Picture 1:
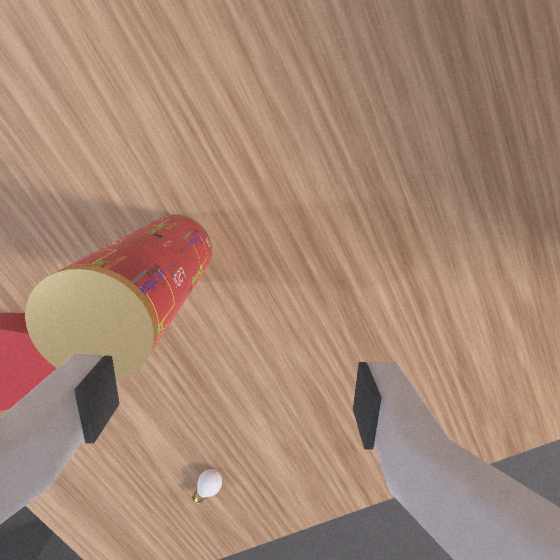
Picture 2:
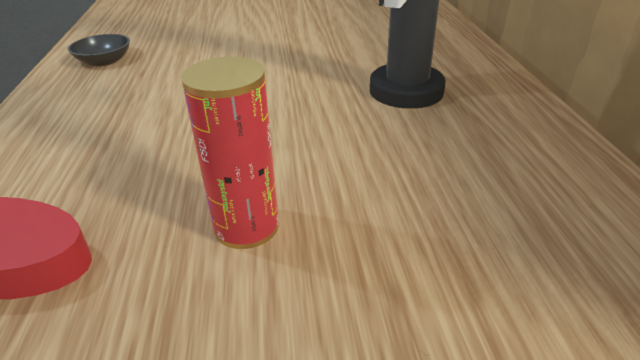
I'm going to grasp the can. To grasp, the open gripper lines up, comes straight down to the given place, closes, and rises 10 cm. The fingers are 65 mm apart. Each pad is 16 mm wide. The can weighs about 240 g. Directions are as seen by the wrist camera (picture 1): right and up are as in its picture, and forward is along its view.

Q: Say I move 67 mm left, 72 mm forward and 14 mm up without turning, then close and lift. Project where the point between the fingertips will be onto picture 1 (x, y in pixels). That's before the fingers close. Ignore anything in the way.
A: (116, 308)

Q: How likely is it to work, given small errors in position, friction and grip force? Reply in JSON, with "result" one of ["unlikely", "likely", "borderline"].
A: {"result": "likely"}

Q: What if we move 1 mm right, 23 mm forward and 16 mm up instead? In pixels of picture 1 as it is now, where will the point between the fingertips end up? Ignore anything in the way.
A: (246, 315)

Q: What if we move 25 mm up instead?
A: (236, 291)

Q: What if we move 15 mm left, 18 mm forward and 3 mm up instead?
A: (197, 356)
